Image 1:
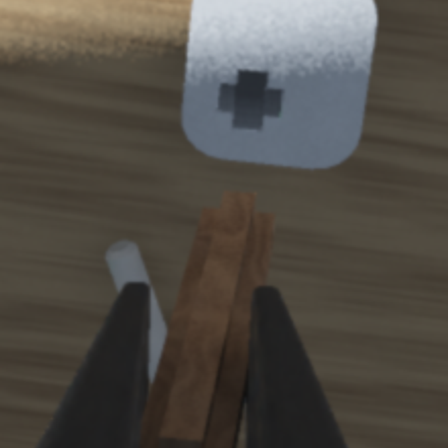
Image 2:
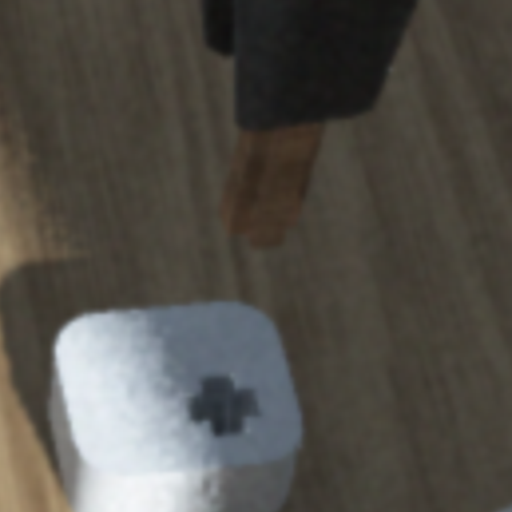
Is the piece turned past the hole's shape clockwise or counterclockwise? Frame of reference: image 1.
counterclockwise
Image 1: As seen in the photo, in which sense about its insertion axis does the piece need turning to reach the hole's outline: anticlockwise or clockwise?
clockwise
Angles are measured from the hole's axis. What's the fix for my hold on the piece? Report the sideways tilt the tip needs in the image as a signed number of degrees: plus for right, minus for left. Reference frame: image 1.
-3.8°
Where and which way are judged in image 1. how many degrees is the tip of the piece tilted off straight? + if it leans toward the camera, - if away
+1.6°
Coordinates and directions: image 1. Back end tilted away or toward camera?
away
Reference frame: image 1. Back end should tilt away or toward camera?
toward
